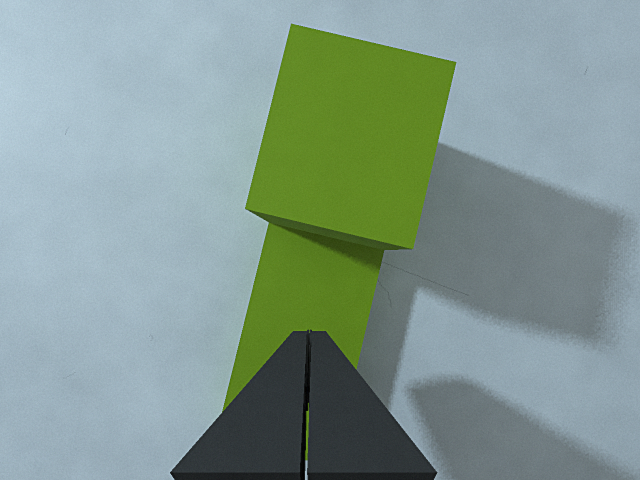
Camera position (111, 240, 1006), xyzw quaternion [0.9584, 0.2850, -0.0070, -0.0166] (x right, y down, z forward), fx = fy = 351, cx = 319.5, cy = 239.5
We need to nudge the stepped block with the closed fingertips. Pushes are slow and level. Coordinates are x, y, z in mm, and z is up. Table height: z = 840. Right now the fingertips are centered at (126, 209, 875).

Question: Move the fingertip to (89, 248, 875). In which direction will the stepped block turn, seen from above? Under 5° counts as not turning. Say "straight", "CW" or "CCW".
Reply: CW

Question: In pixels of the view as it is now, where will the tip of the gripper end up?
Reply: (284, 201)

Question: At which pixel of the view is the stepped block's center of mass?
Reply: (333, 209)
